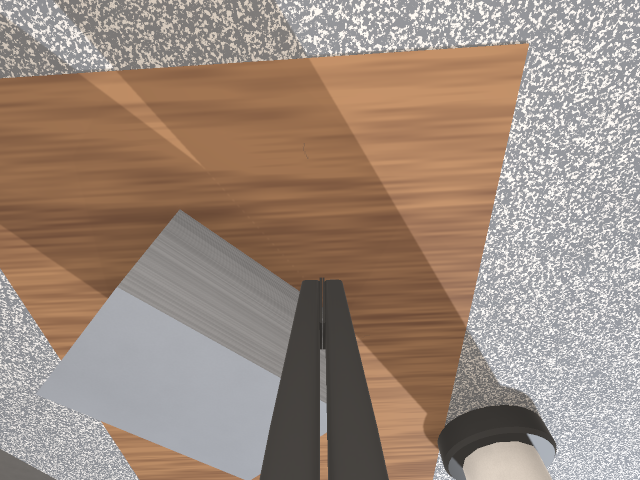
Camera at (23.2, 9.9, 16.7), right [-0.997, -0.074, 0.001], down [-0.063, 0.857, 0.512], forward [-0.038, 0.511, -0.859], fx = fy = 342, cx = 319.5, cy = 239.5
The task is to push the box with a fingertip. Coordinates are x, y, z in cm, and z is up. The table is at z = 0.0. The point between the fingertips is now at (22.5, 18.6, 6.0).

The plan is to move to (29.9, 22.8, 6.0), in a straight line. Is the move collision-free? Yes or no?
No

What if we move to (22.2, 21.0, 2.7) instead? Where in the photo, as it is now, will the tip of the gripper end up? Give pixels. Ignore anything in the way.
(325, 285)

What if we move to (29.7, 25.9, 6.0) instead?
(167, 396)
